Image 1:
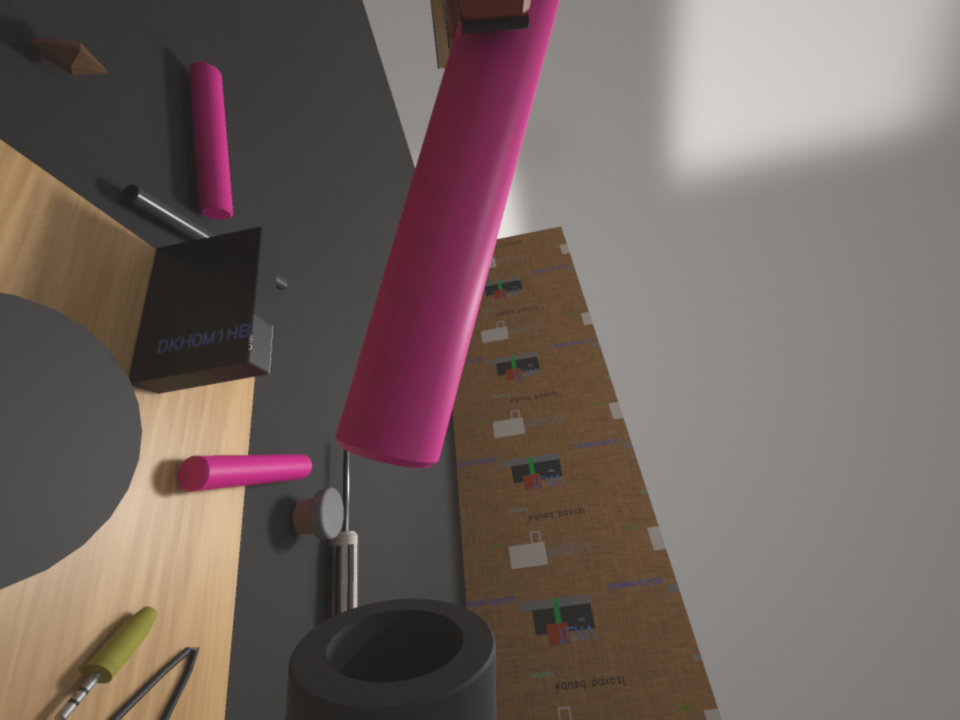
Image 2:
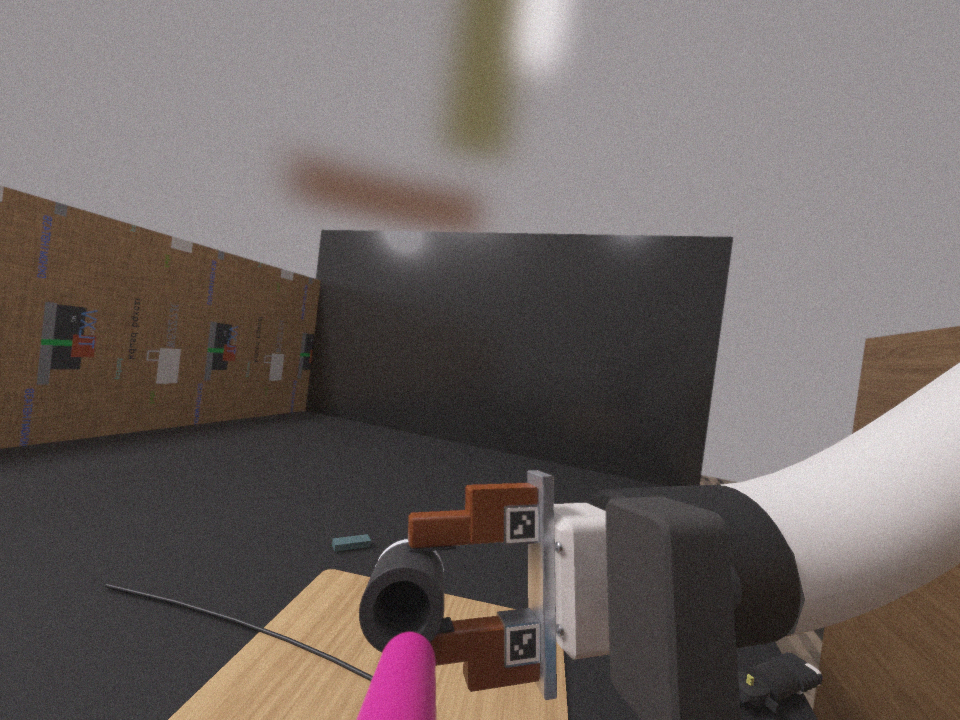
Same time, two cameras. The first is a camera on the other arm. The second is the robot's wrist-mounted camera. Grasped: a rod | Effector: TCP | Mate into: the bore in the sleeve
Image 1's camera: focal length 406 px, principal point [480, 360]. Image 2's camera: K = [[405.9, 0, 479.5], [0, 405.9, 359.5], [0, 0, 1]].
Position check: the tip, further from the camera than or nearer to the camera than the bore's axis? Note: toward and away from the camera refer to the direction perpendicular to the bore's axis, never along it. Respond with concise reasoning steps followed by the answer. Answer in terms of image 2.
Image 2: tip at [407, 663], bore at [401, 611]
Image 1: tip at [385, 455], bore at [397, 640]
Let g be the gap along the axis, d the offset away from image 2's camera, and s the offset to the right in image 2
s ≈ 5.0 mm
In image 2 it looks 13.3 mm out along the axis: 0.41 g + 0.91 d - 0.03 s = 13.3
In image 1 it looks 25.2 mm out along the axis: 0.9 g + 0.14 d - 0.41 s = 25.2
Solving: g = 30.1 mm, d = 1.2 mm
So: Further
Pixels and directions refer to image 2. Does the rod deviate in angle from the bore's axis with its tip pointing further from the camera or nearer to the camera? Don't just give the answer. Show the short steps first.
If it were straight, the rod would be seen about 29° from end-on
It's seen about 15° from end-on
Its rear end leans 29 - 15 = 14° nearer to the camera, so its tip points further from the camera
So: Further
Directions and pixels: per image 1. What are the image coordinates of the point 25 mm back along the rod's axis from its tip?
[426, 311]
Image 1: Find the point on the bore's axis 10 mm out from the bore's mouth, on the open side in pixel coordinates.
[399, 575]
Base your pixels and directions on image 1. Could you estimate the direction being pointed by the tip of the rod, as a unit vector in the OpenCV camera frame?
[-0.25, 0.96, -0.13]
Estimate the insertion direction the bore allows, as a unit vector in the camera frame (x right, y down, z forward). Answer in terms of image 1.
[0.00, 0.99, -0.15]
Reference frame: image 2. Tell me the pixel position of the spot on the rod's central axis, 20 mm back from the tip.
[403, 687]
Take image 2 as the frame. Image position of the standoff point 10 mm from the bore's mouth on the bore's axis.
[399, 624]
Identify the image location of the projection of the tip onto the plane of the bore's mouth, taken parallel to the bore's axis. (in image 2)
[414, 615]
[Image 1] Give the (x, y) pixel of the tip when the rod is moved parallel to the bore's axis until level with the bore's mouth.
[379, 656]
